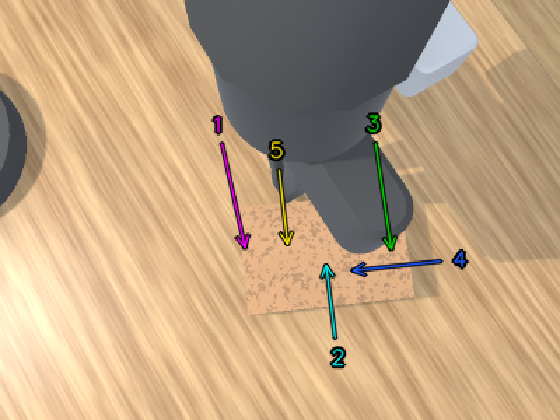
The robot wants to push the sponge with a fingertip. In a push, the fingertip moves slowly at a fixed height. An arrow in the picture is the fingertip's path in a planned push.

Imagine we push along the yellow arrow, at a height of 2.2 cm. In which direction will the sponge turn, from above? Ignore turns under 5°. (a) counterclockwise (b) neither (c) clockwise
a

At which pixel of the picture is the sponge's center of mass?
(322, 254)

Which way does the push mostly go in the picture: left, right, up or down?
down

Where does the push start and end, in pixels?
From (279, 170) to (287, 244)
